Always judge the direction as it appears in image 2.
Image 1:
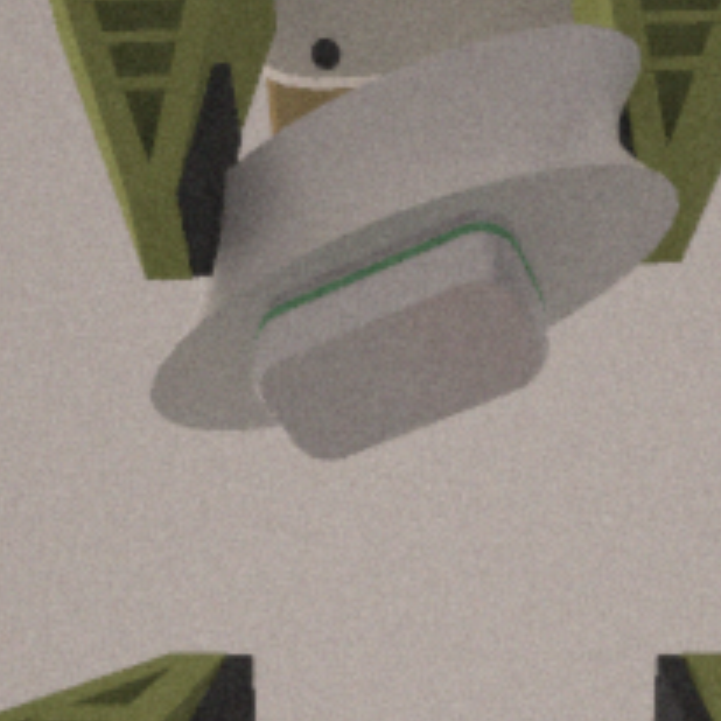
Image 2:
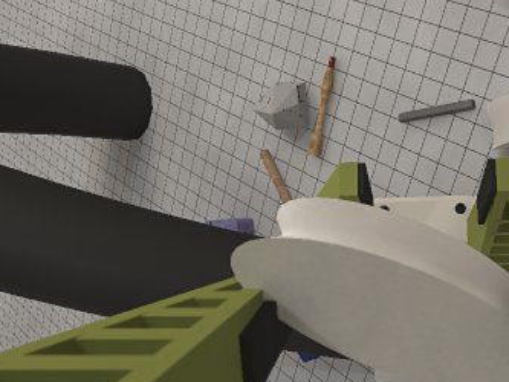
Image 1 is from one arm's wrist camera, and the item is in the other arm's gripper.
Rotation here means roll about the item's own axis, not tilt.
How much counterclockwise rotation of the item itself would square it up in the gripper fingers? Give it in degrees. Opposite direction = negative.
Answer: 23
